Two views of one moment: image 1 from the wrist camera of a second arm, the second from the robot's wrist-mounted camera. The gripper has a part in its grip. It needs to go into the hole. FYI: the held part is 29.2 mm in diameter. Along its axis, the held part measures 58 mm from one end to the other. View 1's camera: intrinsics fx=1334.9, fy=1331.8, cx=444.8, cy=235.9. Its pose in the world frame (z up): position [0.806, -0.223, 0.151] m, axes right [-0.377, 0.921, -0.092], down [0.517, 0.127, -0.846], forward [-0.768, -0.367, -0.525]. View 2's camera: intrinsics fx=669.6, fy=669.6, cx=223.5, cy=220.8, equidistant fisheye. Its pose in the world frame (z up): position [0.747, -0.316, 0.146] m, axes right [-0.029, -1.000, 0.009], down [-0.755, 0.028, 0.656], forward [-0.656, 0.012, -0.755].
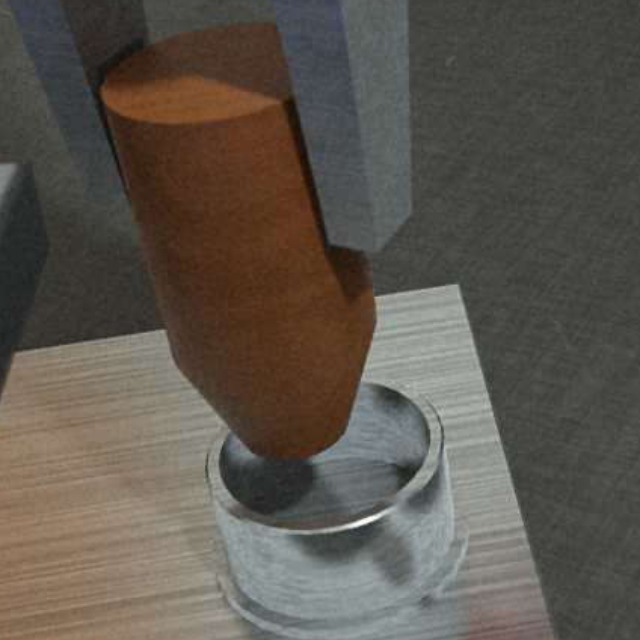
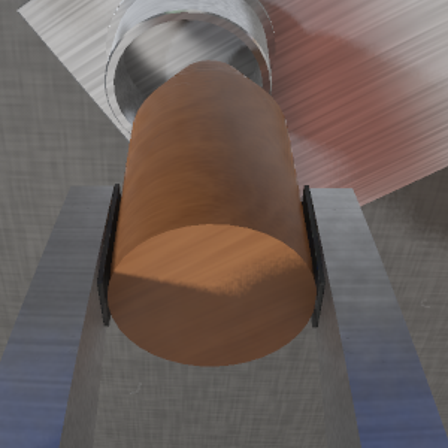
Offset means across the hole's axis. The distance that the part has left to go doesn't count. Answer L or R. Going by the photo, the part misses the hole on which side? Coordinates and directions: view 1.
L
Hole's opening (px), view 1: (324, 446)
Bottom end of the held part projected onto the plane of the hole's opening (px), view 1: (298, 439)

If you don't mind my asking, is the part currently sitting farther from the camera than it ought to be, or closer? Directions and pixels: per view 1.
farther

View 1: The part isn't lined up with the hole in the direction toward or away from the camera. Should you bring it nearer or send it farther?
Nearer
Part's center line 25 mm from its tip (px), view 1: (265, 285)
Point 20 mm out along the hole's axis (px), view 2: (184, 140)
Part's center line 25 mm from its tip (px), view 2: (210, 165)
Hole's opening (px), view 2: (187, 87)
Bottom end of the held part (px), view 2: (209, 94)
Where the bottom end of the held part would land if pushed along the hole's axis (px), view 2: (209, 87)
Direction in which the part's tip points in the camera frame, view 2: [-0.02, -0.65, 0.76]

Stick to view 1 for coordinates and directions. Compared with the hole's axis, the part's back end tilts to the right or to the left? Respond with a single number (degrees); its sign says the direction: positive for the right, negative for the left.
-1
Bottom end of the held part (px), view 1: (295, 424)
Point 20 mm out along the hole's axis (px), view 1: (304, 336)

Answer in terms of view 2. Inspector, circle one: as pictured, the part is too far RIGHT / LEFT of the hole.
Right

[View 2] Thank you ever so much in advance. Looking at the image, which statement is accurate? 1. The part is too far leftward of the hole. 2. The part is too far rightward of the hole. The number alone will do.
2

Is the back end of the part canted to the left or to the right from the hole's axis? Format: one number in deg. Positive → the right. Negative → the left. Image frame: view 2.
1
